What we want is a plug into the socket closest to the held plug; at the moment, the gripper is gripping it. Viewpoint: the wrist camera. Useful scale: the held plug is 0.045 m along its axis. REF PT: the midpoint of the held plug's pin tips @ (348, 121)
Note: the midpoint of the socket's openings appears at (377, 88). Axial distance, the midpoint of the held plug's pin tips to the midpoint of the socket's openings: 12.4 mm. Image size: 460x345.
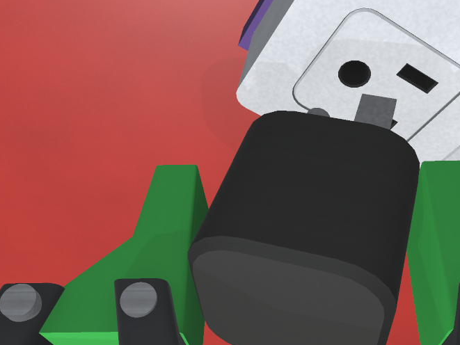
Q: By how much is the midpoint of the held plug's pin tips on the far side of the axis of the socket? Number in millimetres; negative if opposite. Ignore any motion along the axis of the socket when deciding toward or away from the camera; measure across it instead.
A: -1.6
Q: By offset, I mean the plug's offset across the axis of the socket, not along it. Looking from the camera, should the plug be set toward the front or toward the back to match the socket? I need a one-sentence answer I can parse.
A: It should be set toward the back.
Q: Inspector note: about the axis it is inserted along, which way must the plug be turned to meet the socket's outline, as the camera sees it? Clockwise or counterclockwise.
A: clockwise
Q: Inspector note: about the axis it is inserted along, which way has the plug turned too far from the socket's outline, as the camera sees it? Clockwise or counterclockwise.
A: counterclockwise
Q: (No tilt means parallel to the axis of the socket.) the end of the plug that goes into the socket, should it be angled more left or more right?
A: left
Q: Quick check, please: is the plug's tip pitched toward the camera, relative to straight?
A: No
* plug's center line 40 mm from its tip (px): (294, 291)
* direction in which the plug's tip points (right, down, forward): [0.27, -0.75, 0.61]
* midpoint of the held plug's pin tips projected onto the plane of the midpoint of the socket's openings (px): (351, 81)
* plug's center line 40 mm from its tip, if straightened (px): (335, 300)
